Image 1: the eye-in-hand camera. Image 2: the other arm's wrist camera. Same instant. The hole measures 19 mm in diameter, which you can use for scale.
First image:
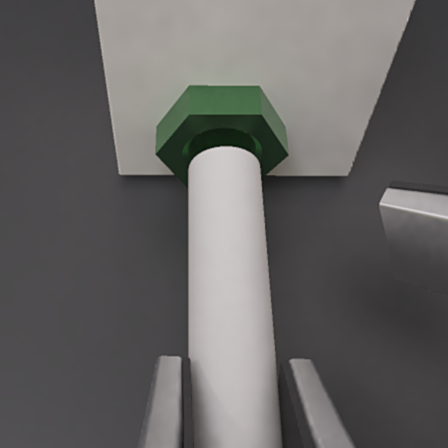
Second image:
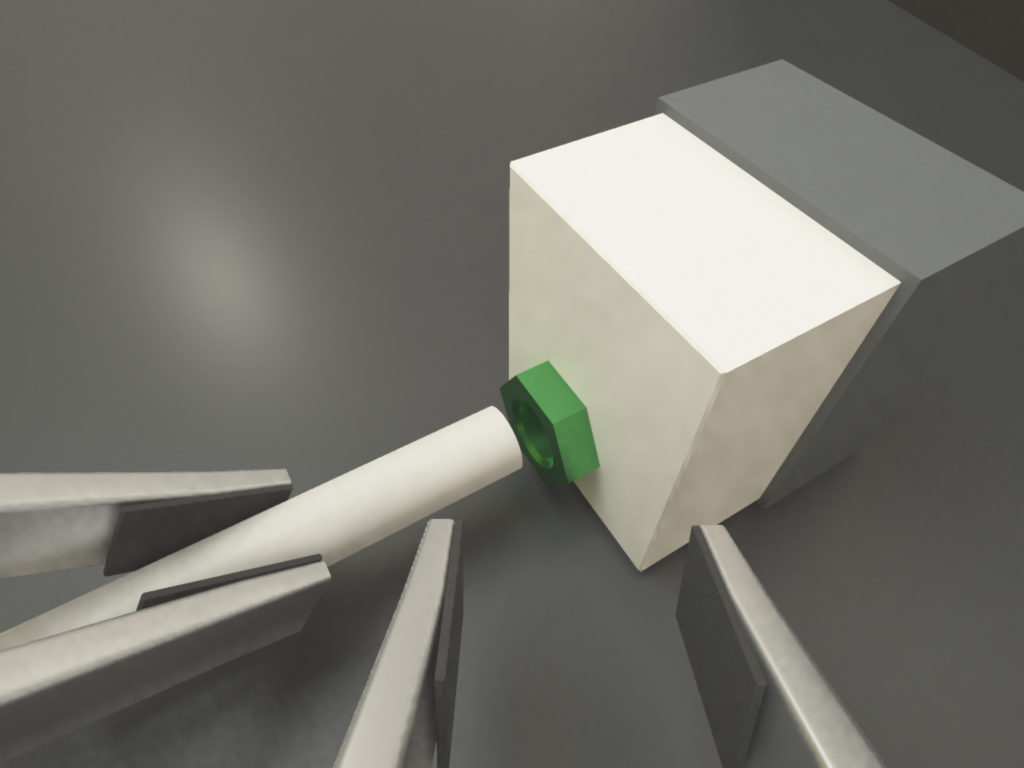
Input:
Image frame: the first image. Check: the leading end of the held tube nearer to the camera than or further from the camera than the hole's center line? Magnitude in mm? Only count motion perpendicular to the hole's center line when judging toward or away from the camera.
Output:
nearer, 4.5 mm

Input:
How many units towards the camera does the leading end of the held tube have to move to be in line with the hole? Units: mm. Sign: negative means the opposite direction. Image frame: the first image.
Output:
-4.5

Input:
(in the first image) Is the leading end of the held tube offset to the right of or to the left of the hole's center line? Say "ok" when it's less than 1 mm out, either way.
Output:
ok

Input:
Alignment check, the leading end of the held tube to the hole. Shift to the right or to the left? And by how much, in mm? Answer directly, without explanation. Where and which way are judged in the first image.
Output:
left, 0.5 mm
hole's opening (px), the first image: [222, 154]
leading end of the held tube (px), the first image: [224, 169]
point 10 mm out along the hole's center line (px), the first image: [223, 183]
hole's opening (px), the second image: [531, 433]
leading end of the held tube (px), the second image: [504, 437]
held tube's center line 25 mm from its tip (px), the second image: [421, 478]
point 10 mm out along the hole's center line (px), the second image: [501, 448]
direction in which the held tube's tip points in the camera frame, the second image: [0.86, -0.39, 0.33]
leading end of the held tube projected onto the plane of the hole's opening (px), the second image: [532, 424]
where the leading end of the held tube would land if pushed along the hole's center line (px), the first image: [223, 144]

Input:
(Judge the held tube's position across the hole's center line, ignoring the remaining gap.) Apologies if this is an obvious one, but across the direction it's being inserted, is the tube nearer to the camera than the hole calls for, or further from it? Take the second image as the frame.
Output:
nearer
